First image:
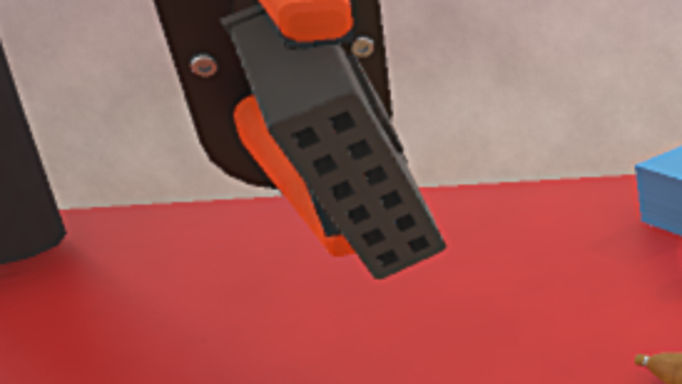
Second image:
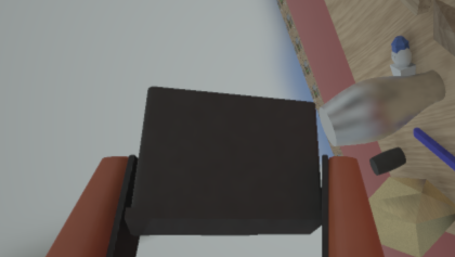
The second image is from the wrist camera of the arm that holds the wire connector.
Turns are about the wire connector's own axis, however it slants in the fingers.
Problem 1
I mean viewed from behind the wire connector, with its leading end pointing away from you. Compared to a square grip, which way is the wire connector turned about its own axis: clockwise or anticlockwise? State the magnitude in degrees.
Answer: Clockwise, 18 deg
